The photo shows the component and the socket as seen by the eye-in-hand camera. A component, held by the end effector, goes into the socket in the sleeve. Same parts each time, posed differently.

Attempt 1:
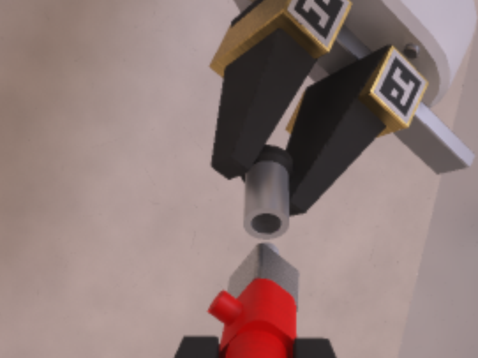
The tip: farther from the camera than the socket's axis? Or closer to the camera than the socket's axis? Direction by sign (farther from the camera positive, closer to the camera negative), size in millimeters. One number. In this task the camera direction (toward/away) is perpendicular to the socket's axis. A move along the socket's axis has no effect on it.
2.0

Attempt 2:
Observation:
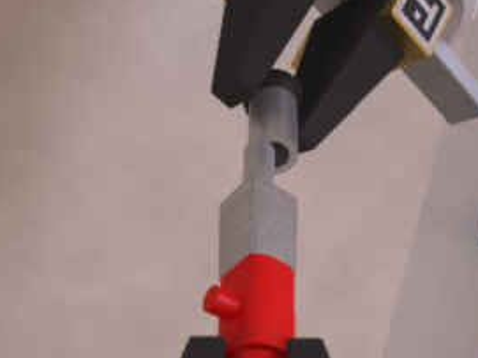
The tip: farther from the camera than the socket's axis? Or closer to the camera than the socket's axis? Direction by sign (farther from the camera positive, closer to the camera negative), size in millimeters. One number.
-5.3
